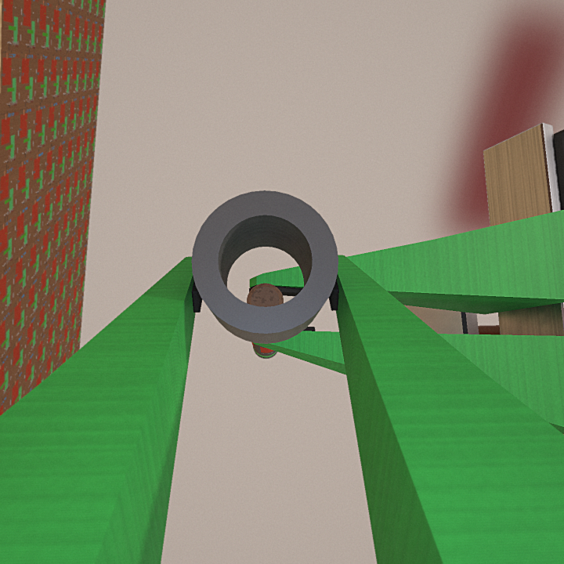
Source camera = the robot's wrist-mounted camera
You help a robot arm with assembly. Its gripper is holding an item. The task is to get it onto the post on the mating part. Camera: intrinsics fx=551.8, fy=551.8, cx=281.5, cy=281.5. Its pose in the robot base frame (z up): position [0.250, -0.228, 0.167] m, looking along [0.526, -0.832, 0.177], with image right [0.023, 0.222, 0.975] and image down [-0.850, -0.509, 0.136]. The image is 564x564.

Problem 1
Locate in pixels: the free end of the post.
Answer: (265, 300)
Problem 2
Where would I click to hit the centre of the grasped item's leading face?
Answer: (265, 283)
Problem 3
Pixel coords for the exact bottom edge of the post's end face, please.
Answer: (265, 314)
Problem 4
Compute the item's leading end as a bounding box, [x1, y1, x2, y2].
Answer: [206, 226, 324, 343]
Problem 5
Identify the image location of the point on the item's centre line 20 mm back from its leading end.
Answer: (265, 262)
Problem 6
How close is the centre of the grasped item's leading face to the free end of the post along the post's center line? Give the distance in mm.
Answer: Hard to tell when looking along the axis: probably 0 to 7 mm. A side view would settle it.
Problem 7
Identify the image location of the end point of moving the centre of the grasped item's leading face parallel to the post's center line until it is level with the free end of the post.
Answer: (265, 285)
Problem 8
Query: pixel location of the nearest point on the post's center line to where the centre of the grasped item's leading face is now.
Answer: (265, 299)
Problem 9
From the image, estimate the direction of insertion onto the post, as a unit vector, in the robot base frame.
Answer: [0.36, -0.92, 0.17]
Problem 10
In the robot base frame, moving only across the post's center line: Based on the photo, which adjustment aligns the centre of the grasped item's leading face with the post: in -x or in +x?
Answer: -x
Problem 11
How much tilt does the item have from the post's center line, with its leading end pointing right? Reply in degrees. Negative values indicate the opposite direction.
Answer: 0
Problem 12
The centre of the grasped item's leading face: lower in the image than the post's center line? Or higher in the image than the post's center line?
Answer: Higher
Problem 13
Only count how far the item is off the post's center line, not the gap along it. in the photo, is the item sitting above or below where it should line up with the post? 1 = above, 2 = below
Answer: 1
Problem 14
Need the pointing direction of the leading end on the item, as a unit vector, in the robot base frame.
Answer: [0.36, -0.92, 0.17]
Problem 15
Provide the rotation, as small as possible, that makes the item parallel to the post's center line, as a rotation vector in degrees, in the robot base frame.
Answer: [0, 0, 0]
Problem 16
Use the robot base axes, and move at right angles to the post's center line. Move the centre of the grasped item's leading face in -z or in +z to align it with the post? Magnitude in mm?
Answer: +z, 0.3 mm
